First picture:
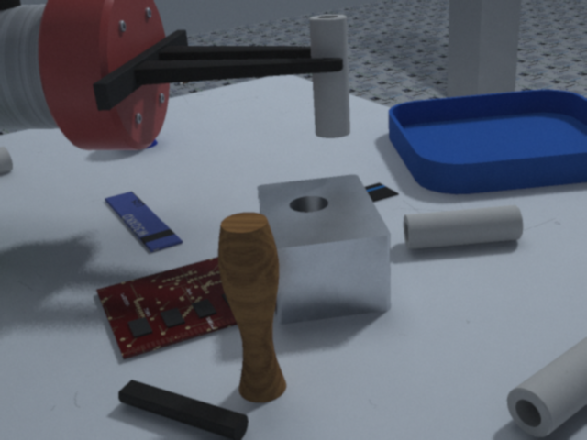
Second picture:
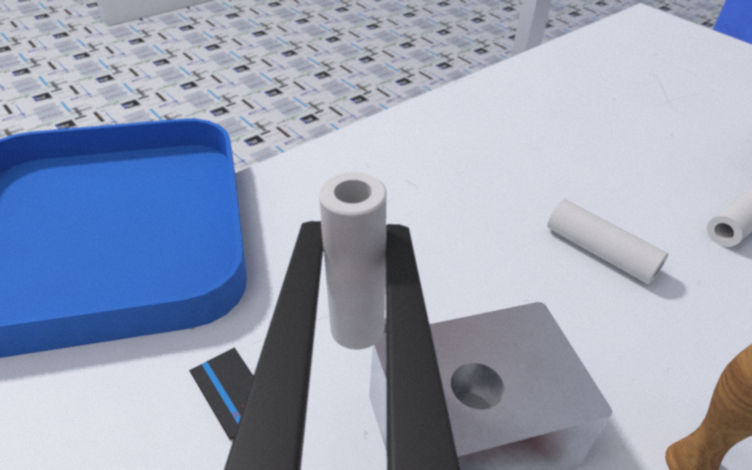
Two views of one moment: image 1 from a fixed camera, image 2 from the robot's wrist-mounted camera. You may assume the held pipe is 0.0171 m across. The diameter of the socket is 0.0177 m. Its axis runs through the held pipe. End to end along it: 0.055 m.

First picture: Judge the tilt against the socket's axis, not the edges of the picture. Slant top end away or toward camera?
toward
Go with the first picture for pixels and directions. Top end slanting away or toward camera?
away
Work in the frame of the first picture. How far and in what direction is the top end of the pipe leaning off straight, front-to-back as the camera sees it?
2.6° away from the camera
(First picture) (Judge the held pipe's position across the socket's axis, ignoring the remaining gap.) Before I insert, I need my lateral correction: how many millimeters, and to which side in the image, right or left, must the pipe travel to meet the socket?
13.1 mm, left
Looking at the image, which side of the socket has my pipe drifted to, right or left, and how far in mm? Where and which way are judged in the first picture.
Right, 13.1 mm
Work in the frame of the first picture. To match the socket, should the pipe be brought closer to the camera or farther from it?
Closer
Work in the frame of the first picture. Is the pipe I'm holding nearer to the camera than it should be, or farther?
It's farther than it should be.
